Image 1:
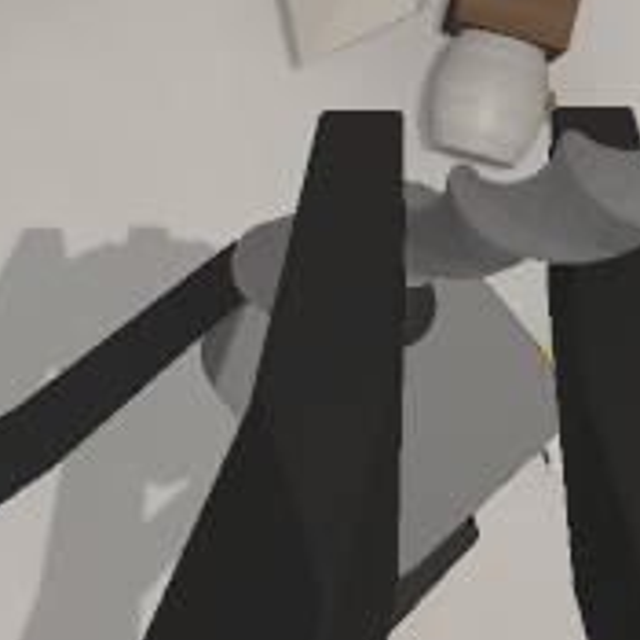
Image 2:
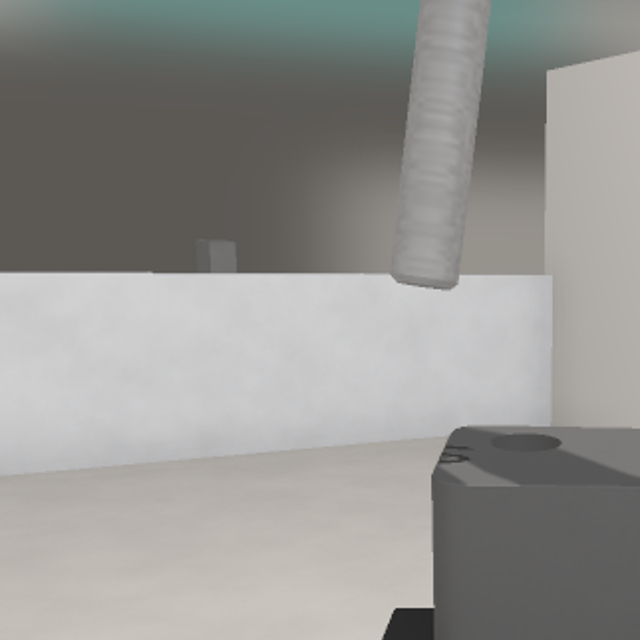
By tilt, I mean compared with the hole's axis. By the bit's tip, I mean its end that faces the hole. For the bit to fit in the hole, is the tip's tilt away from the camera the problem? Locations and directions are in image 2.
No

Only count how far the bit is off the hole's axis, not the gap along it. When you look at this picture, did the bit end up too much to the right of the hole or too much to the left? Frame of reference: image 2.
left

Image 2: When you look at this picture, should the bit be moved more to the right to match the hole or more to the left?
right

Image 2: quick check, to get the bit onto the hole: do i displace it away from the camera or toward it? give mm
away from the camera, 6.6 mm

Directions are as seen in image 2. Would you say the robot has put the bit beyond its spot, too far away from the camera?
No

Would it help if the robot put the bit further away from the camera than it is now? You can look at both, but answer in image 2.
Yes

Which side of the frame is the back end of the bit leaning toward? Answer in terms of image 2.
Right

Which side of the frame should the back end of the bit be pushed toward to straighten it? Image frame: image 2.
Left

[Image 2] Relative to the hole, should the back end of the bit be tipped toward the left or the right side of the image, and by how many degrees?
Toward the left side, 7 degrees
